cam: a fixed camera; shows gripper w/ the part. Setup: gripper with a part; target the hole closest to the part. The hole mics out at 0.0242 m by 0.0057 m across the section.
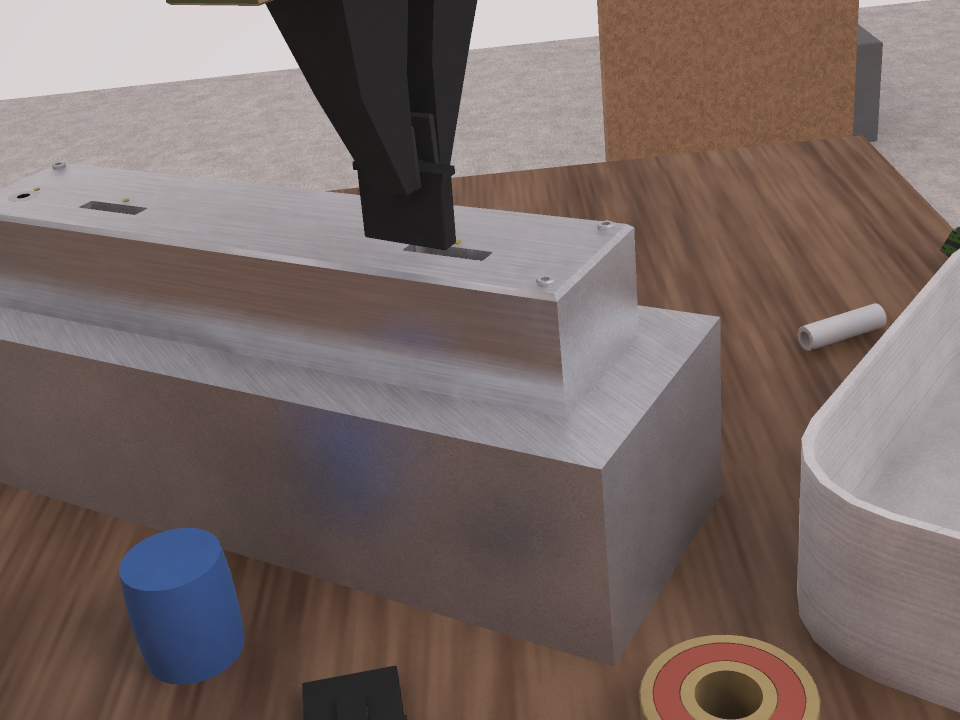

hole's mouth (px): x=447, y=251
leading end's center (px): x=410, y=240
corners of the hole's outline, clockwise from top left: x=401, y=250, x=413, y=241, x=493, y=252, x=482, y=261
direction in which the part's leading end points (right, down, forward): [0.06, 0.87, 0.49]
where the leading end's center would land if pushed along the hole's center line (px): x=413, y=263
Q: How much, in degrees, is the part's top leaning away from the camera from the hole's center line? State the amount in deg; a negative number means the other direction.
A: -1
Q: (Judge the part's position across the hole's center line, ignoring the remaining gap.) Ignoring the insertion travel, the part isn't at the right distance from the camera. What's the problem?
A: It's too close to the camera.
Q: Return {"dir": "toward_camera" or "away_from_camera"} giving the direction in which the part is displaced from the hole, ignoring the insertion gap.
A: {"dir": "toward_camera"}
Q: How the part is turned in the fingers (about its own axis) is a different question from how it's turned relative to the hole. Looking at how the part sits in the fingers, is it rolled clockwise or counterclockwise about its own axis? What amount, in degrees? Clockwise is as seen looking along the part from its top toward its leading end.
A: 0°
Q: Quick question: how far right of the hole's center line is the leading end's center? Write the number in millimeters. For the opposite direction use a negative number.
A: -8.9
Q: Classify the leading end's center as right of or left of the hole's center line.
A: left
